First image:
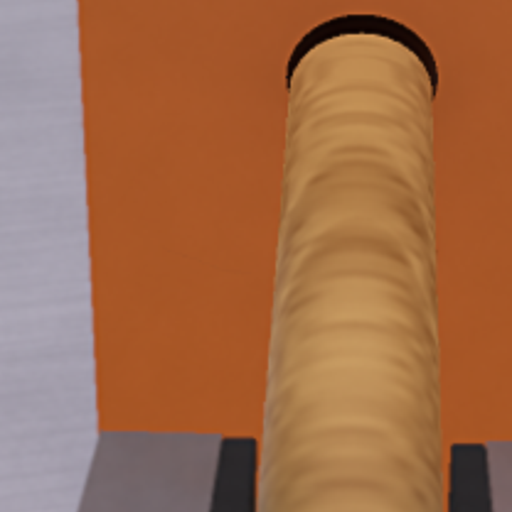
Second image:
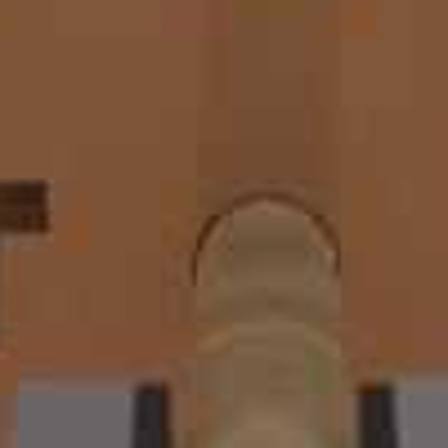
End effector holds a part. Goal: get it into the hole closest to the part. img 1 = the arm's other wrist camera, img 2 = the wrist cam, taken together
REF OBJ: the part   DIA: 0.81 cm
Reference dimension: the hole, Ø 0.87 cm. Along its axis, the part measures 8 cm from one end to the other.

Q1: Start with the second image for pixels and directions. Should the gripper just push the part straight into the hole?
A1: Yes. It's lined up and straight, so push it straight in.
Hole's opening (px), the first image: (362, 78)
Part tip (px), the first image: (360, 94)
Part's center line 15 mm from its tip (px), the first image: (356, 256)
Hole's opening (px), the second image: (266, 266)
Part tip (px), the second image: (267, 268)
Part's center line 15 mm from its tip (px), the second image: (266, 352)
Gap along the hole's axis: 1.2 mm
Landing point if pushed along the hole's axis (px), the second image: (267, 262)
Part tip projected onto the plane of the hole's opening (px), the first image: (361, 82)
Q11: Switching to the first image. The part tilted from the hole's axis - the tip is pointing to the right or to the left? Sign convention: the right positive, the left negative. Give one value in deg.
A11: 0
